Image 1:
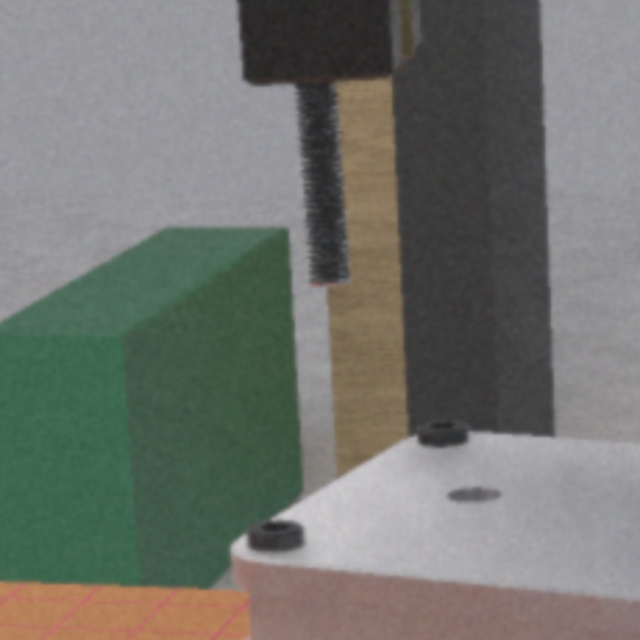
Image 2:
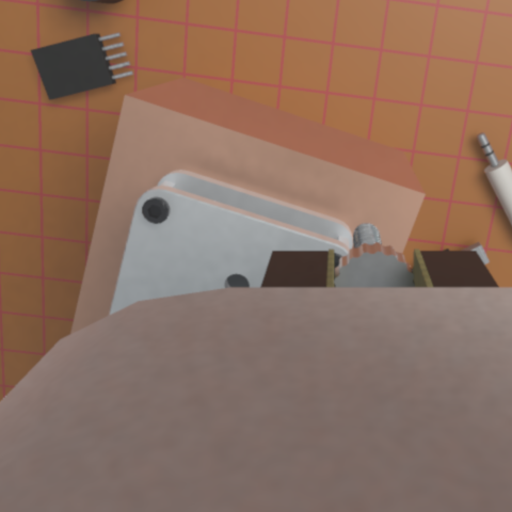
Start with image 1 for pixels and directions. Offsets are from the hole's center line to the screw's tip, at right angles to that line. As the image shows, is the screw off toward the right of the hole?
No

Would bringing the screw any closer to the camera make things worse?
No

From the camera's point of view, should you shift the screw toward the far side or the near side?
The near side

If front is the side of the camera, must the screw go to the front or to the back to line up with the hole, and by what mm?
To the front, 35 mm.
